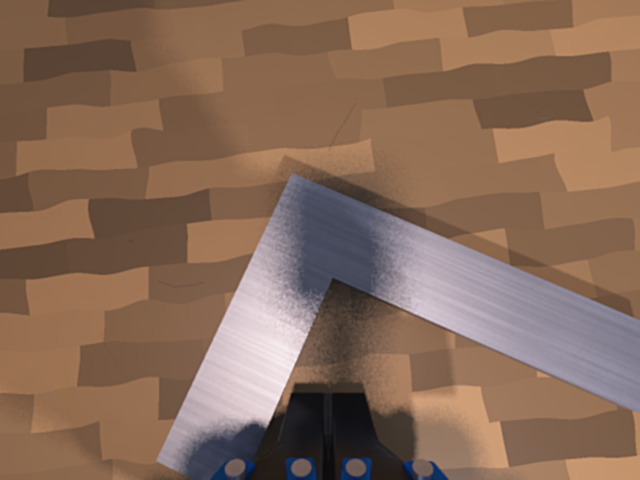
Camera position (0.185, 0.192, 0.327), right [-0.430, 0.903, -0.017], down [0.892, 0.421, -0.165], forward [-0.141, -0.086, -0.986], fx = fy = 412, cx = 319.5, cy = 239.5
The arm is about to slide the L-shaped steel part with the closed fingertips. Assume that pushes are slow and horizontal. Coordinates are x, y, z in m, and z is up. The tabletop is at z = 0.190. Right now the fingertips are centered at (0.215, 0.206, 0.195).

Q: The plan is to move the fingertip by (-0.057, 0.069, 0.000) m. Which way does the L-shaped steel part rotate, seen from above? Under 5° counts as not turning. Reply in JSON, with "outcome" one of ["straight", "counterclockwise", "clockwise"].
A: {"outcome": "counterclockwise"}

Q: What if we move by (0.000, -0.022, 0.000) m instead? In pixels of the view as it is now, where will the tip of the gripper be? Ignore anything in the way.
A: (262, 386)

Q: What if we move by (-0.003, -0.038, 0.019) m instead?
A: (204, 363)
